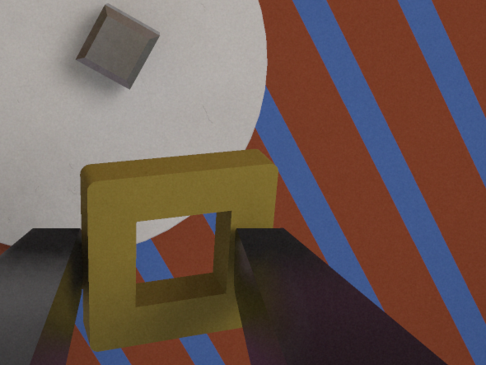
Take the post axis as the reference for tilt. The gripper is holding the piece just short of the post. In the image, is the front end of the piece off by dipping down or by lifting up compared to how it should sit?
up

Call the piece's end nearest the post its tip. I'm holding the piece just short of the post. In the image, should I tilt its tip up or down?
Down

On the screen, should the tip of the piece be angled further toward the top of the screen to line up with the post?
No

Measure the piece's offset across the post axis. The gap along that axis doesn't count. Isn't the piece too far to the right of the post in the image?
Yes

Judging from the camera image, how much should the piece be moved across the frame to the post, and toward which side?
12.9 mm toward the left

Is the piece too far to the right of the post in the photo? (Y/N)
Y

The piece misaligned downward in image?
Yes

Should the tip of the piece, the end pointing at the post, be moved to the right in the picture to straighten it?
Yes

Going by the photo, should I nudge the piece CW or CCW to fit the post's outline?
Nudge it 29° CW.
